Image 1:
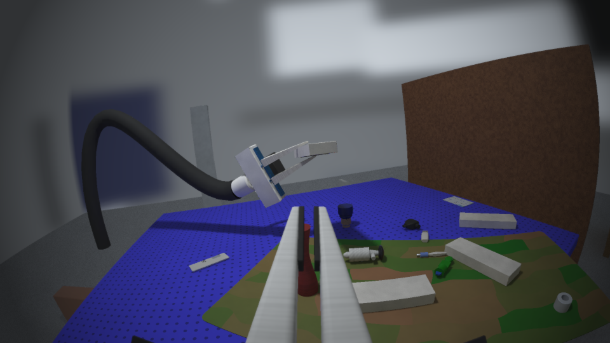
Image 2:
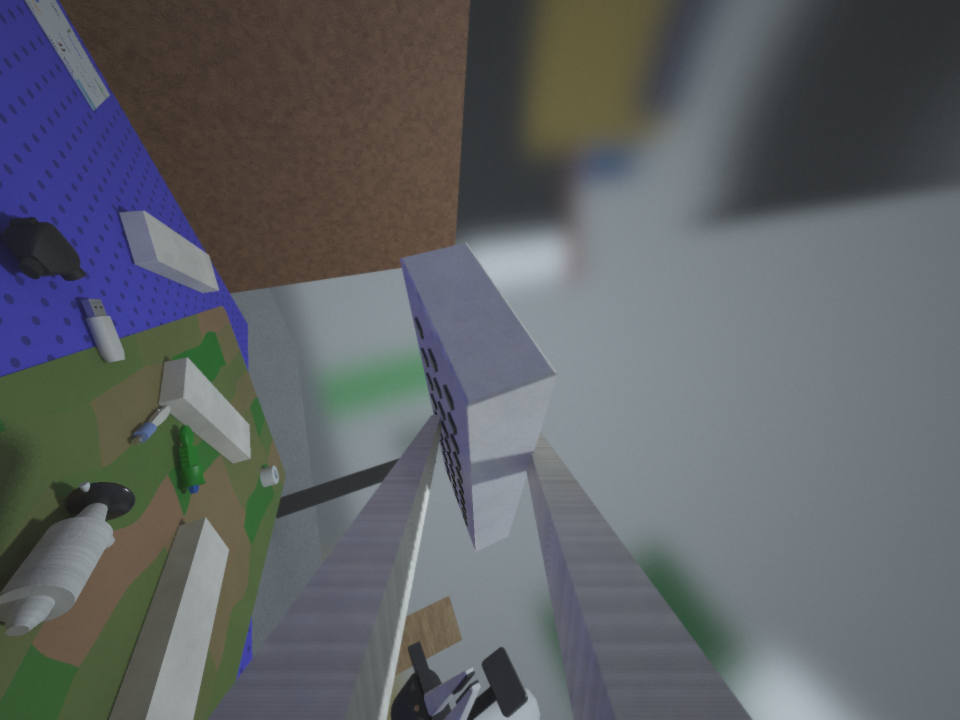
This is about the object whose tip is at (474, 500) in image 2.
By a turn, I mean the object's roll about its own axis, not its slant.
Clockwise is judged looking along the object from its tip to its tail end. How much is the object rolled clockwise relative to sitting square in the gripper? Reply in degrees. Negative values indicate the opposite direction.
23
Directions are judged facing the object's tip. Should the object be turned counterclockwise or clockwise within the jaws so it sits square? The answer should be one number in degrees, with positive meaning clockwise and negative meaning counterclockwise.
-23
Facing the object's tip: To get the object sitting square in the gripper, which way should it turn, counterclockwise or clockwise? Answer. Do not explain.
Counterclockwise
